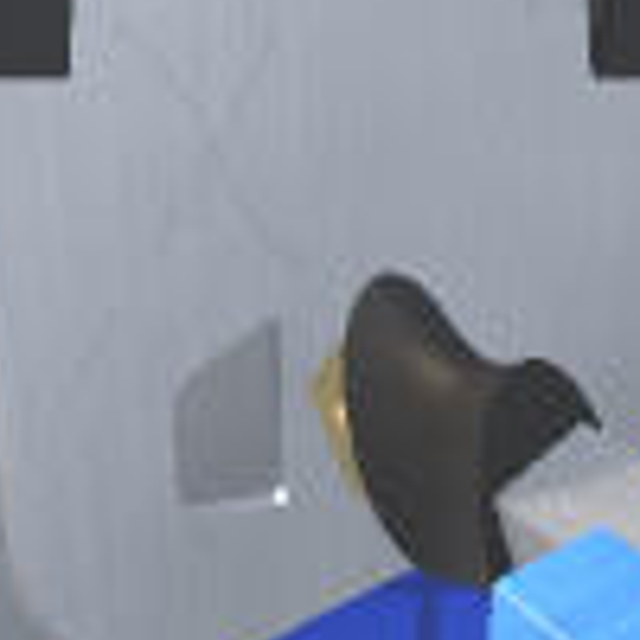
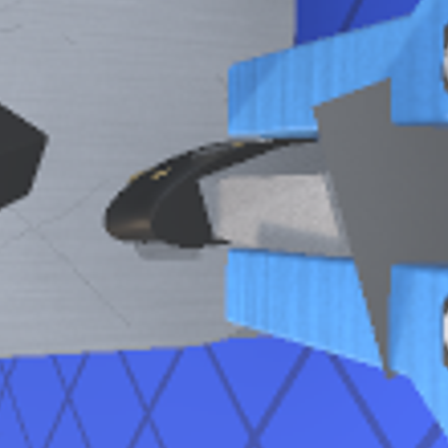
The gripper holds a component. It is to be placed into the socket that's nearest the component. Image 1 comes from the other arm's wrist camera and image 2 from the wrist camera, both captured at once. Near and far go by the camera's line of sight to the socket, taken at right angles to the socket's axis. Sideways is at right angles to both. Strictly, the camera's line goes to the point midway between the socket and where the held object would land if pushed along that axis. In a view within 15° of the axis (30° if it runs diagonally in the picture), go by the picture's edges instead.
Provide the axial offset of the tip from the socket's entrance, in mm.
8.5 mm
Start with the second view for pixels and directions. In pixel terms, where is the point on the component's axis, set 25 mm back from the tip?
[264, 191]
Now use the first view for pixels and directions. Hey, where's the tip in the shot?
[357, 394]
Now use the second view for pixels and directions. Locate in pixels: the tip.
[170, 190]
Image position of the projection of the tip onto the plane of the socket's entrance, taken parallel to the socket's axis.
[143, 189]
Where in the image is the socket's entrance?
[173, 223]
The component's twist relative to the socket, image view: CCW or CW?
CCW
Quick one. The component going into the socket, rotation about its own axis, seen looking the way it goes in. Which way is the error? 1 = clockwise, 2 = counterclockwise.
2
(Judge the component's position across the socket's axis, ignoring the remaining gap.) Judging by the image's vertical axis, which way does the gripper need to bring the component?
Down
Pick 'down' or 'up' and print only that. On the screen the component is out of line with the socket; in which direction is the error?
up
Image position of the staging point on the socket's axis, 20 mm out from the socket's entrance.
[242, 228]
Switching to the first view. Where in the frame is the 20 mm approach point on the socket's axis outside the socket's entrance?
[399, 553]
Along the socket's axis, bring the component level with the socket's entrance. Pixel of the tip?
[288, 348]
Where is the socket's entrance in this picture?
[236, 431]
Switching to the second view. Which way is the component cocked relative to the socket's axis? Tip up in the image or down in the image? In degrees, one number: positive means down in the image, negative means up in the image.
0.0
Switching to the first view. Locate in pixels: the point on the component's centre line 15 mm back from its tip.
[491, 486]
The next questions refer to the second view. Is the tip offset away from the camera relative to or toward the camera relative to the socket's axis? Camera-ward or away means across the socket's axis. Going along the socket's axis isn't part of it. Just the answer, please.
toward
